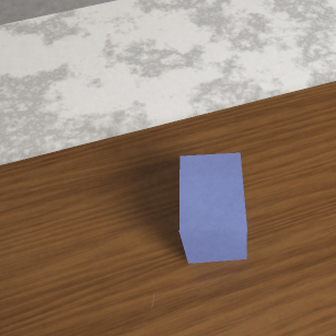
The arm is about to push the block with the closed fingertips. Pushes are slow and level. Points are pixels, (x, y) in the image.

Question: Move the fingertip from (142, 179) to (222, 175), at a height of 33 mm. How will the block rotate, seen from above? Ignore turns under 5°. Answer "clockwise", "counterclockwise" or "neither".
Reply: clockwise
